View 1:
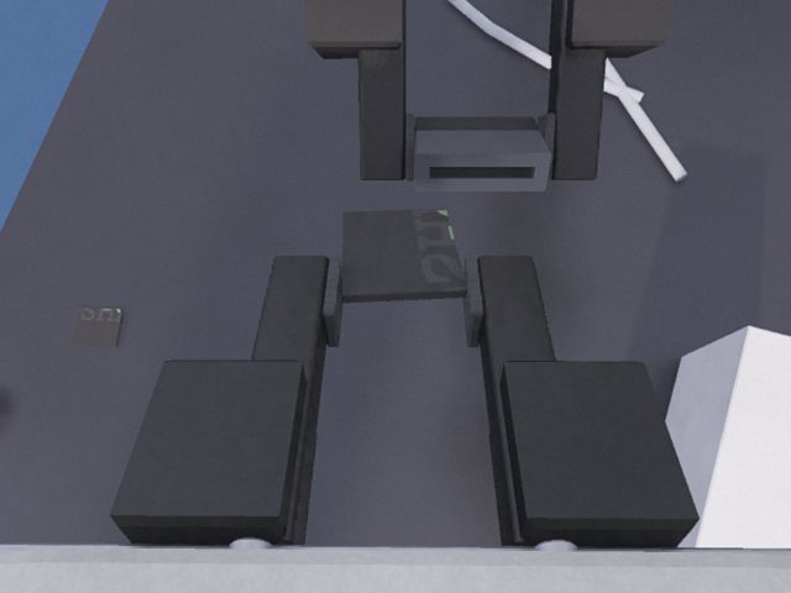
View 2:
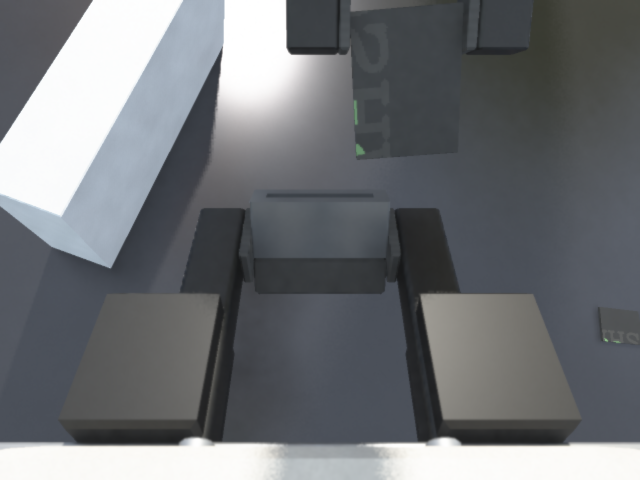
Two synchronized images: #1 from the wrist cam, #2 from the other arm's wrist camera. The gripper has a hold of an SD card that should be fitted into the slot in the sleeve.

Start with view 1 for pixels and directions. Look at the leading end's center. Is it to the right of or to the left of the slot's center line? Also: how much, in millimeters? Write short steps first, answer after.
Leading end at (394, 213), slot at (481, 172)
Gap along the axis ≈ 8.0 mm
Pushed straight in, it lands at (395, 197)
Its miss has a component of 88.7 px left
Scale that way ≈ 4.16 px/mm
Offset = 88.7 / 4.16 = 21.3 mm
So: 21.3 mm left
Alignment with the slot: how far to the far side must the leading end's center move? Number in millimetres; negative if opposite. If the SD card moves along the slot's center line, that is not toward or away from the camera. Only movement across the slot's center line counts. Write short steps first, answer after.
View 1: leading end at (394, 213), slot at (481, 172)
View 2: leading end at (406, 155), slot at (319, 195)
Let g be the gap along the axis, d the offset away from view 1's camera, and s the offset to the right in view 1
s ≈ -21.3 mm
In view 1 it looks 3.9 mm out along the axis: 0.46 g + 0.88 d + 0.14 s = 3.9
In view 2 it looks 9.5 mm out along the axis: 0.95 g + 0.29 d - 0.04 s = 9.5
Solving: g = 8.0 mm, d = 3.6 mm
So: -3.6
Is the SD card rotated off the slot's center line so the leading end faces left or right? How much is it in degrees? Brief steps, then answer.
Leading end at (394, 213)
30 mm back along its center line: (404, 290)
If it were straight, that would be at (392, 291)
The difference has a component of 11.7 px right
At about 5.13 px/mm, that's 11.7 / 5.13 = 2.3 mm
Its rear end leans asin(2.3 / 30) = 4° that way, so its leading end points left
So: 4° left
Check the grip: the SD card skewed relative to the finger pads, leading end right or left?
left
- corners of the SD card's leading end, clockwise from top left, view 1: (343, 211), (445, 207), (445, 215), (343, 219)
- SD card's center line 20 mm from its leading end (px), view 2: (405, 66)
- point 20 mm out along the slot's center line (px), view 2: (319, 107)
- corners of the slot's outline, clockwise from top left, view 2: (267, 193), (372, 193), (374, 197), (265, 197)
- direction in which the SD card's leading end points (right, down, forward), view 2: [0.08, 0.92, 0.39]
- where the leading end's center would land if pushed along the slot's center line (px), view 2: (404, 187)
